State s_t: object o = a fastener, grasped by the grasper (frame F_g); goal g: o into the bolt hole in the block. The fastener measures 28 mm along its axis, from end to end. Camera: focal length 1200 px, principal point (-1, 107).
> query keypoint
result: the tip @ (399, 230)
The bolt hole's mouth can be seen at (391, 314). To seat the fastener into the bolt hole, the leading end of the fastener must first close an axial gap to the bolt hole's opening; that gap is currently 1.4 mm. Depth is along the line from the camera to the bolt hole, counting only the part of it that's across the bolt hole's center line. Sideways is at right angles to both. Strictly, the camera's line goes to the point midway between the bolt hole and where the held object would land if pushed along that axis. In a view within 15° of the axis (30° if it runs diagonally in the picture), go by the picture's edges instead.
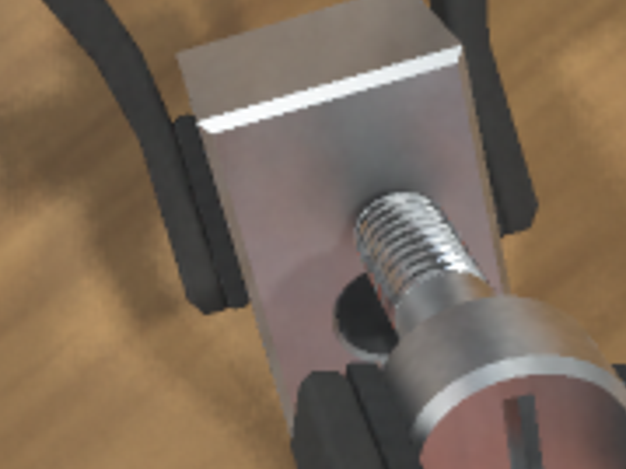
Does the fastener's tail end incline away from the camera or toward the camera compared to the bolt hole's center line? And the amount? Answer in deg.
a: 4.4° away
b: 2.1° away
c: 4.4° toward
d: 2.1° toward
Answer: b

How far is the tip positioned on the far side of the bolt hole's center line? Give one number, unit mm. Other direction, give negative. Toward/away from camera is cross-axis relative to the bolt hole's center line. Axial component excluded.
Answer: -8.7
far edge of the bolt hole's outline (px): (411, 352)
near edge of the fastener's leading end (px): (382, 196)
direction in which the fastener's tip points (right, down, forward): [0.00, -0.44, 0.90]
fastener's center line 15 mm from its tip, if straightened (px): (457, 332)
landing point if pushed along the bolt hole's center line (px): (394, 221)
